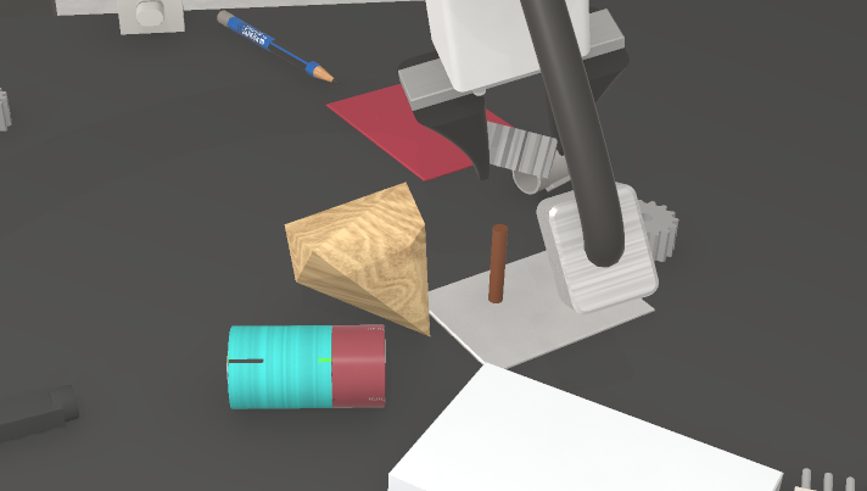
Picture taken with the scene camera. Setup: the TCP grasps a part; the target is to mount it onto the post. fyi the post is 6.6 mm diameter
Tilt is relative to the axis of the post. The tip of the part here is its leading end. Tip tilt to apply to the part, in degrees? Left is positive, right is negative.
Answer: -10.6°
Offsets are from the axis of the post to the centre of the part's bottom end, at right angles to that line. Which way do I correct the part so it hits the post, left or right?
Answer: left
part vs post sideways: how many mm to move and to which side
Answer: 3.3 mm, left
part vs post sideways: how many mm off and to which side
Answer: 3.3 mm, right
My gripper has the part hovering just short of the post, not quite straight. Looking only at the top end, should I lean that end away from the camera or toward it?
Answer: Toward the camera.
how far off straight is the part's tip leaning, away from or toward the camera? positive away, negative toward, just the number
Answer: -28.2°
